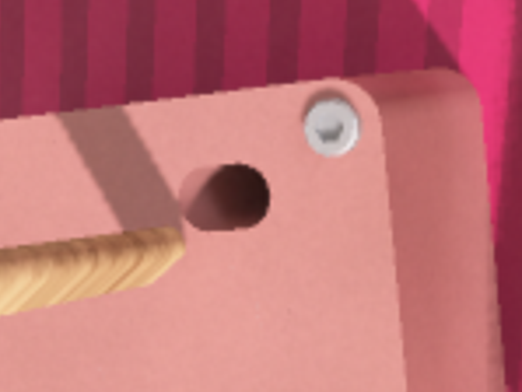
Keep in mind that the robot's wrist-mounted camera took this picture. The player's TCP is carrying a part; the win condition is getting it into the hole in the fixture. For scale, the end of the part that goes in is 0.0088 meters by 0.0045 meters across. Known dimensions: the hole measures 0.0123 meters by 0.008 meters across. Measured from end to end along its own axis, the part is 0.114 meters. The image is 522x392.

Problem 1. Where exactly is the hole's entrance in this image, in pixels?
(223, 197)

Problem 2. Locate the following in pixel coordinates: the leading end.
(168, 253)

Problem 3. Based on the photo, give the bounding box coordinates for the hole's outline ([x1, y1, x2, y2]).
[178, 163, 270, 231]

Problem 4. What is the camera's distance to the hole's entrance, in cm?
18.3 cm

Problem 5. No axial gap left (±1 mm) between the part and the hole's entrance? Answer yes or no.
yes

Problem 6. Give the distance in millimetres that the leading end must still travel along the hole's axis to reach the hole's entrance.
1 mm

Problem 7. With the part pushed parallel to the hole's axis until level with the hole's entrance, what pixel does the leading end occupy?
(171, 252)

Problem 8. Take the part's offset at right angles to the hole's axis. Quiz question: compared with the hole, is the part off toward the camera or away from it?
Away from it

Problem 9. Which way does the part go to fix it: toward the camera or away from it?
Toward the camera, 9 mm.

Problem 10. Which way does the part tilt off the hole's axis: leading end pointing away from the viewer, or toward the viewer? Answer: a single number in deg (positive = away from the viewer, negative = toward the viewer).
4

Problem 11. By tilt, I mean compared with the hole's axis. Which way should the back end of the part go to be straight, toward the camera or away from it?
Away from the camera, by 4°.

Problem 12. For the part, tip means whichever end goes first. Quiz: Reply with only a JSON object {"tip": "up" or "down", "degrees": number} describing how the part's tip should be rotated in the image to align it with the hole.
{"tip": "up", "degrees": 3}

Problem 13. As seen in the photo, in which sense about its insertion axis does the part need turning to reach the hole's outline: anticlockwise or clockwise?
clockwise

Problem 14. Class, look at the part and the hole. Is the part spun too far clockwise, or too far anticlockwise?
anticlockwise
